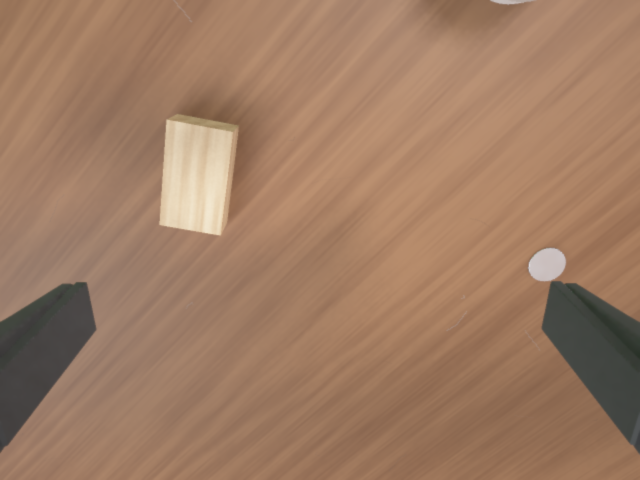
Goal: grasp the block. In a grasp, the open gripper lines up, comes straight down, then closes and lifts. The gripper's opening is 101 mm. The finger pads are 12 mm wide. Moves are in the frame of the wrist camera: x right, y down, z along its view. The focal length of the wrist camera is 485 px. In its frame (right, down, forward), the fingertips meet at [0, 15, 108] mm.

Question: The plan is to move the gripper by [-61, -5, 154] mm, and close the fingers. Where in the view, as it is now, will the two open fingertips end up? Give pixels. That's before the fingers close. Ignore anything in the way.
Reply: [113, 257] and [300, 256]

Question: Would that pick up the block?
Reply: No
